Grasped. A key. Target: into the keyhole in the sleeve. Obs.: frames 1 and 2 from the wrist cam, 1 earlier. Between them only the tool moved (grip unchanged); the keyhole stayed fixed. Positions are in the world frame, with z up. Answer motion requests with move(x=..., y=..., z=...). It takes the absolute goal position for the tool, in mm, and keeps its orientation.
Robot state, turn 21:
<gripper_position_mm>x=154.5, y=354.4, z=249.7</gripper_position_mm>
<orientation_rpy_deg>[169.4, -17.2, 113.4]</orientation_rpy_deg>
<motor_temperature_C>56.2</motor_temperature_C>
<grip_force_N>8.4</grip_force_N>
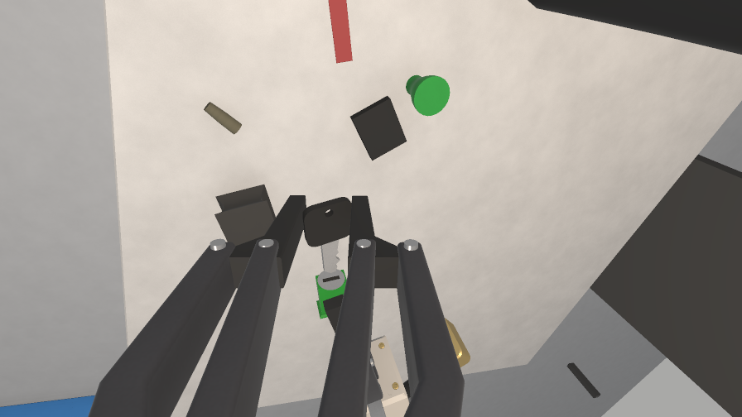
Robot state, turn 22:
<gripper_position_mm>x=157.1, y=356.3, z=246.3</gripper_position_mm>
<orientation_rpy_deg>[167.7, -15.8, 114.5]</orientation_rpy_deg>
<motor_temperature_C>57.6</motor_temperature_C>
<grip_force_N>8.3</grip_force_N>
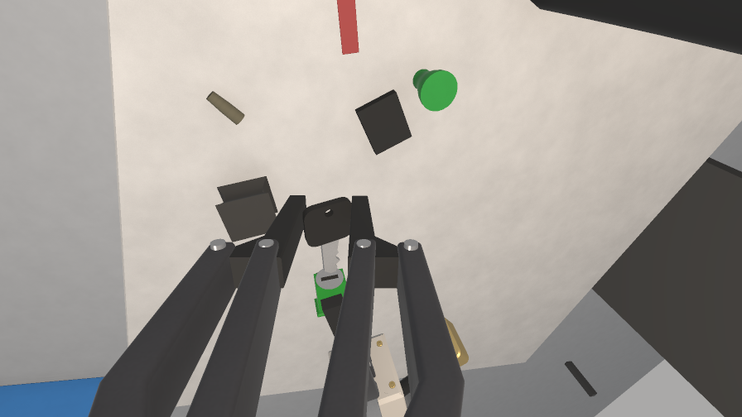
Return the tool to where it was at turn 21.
move(x=154.5, y=354.4, z=249.7)
